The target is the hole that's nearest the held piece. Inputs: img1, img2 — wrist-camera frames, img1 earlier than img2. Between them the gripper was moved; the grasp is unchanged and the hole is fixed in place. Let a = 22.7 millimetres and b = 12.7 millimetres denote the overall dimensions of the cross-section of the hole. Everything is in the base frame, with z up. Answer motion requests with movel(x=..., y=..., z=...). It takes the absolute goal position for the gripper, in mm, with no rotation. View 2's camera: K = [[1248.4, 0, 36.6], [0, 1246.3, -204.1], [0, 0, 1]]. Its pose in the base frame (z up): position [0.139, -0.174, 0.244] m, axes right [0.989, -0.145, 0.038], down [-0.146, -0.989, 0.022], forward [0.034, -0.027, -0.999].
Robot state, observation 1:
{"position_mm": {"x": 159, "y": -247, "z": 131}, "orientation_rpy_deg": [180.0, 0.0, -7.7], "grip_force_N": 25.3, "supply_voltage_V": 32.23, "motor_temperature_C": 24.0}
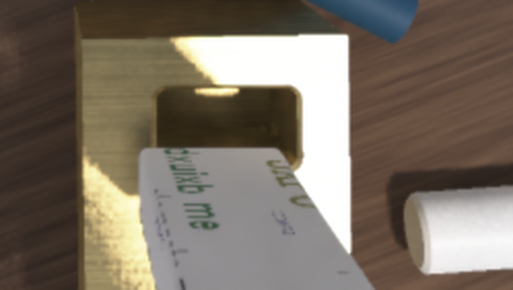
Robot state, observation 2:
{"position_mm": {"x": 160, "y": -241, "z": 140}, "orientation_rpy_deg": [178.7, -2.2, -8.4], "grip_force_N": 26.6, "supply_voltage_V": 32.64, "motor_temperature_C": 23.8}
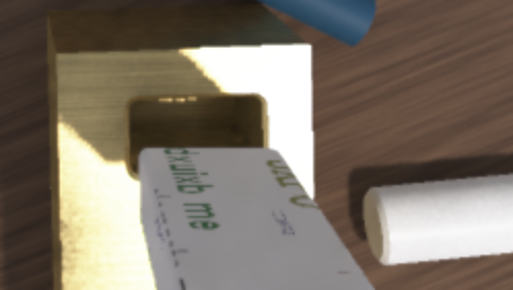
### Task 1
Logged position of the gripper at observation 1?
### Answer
{"x": 159, "y": -247, "z": 131}
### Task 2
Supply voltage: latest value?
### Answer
32.64 V
